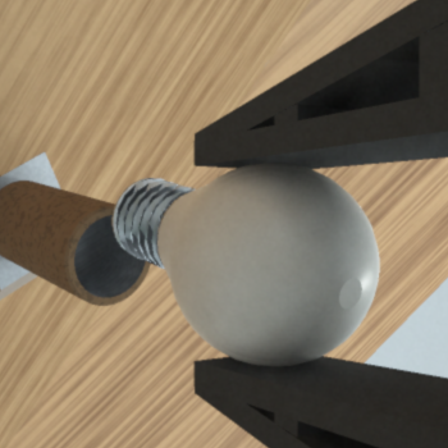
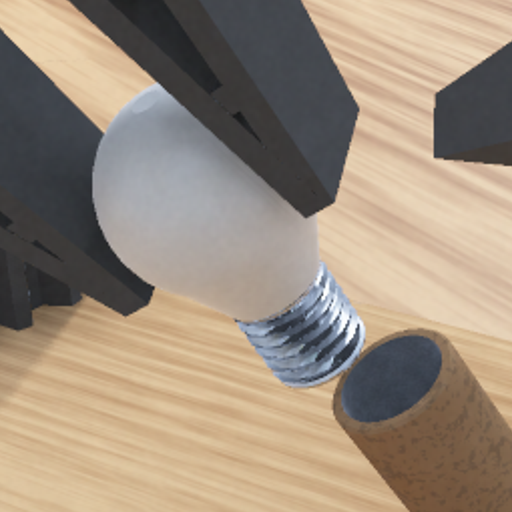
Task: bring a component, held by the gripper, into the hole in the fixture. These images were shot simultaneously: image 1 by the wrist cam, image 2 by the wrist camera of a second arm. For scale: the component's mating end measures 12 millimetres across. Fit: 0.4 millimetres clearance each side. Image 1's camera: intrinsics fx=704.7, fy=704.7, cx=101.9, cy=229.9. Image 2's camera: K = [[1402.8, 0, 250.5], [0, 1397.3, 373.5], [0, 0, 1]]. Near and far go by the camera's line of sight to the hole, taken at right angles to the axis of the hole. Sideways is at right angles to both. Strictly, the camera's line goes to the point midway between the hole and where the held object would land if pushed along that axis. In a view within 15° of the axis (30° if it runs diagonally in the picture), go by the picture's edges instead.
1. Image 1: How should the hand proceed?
Tilt the component's tail end 3 degrees up in the image, pivoting on its leading end. Move the component 7.2 mm down in the image. Then guide it straight in.

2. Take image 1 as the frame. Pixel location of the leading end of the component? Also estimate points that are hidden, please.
(144, 216)

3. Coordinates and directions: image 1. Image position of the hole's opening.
(111, 256)

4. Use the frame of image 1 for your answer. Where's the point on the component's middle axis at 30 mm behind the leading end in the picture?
(295, 272)

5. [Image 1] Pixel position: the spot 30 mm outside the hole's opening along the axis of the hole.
(246, 310)

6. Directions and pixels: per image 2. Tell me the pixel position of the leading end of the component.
(321, 352)

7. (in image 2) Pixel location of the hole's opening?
(390, 378)

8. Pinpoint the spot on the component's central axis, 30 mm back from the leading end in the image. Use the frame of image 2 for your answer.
(186, 158)

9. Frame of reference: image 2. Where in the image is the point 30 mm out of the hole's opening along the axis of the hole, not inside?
(248, 188)

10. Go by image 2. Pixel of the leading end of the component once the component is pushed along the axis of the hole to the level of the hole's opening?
(341, 377)

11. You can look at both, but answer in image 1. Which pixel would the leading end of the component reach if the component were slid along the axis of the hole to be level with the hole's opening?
(128, 211)

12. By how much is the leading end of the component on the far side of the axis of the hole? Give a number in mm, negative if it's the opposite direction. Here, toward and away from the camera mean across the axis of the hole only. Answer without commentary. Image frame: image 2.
5.7

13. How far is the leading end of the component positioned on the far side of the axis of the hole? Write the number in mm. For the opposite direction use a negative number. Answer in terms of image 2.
5.7
